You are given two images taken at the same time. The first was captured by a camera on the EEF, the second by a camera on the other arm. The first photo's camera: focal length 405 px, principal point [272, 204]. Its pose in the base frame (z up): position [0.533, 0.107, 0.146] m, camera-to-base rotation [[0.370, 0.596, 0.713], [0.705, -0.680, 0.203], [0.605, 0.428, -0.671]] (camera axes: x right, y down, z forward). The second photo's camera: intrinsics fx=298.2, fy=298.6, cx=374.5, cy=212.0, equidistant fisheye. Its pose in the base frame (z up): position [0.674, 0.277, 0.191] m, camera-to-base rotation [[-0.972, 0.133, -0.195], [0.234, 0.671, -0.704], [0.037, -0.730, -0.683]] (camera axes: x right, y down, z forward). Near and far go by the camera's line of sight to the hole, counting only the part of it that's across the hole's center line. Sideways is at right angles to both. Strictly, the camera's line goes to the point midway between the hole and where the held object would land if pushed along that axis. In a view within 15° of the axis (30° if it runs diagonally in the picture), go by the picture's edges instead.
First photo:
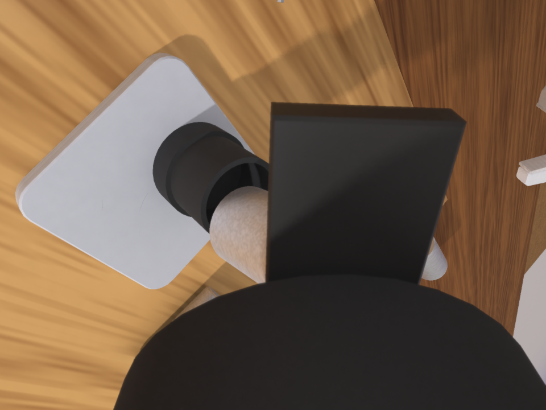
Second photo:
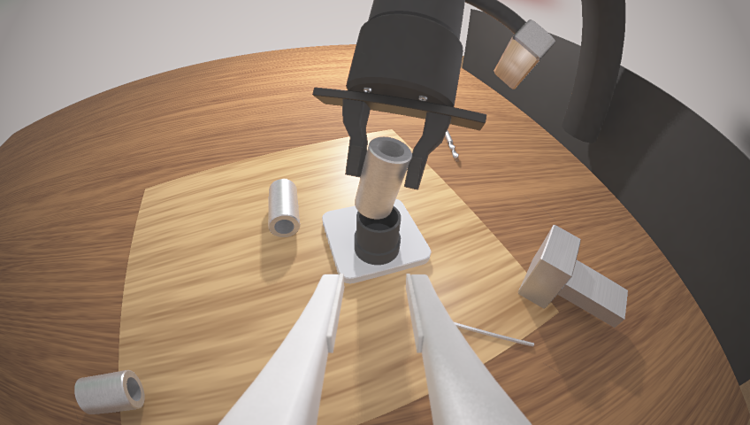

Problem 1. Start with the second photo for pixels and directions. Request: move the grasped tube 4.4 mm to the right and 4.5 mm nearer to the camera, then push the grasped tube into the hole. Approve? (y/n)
No. Tilt the grasped tube's tail end 11° to the left and 3° further from the camera, pivoting on its leading end. Then make that move, and slide it straight in.
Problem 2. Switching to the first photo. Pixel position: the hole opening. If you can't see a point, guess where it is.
[241, 200]
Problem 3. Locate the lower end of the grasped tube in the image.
[244, 225]
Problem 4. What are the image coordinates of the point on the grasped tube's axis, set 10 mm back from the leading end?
[261, 233]
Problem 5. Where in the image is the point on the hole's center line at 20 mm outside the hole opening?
[276, 226]
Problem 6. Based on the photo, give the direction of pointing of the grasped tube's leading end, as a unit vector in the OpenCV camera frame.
[-0.60, -0.25, 0.76]
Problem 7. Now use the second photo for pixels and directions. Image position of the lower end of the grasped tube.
[373, 204]
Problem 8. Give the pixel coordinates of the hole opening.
[378, 216]
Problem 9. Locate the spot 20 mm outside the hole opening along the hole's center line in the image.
[380, 194]
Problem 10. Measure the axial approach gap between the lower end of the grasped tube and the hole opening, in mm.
6.9 mm
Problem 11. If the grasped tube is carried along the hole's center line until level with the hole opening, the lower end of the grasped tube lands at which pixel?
[372, 211]
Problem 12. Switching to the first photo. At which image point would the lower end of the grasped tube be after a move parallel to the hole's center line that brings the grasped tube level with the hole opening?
[234, 216]
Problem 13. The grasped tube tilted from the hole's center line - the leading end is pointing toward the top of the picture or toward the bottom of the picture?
down
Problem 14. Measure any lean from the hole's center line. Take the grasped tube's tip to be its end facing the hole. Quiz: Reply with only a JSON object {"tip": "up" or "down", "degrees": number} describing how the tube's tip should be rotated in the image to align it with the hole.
{"tip": "up", "degrees": 8}
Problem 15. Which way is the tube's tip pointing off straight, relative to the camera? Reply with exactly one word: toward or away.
away
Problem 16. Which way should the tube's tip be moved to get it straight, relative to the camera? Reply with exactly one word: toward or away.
toward
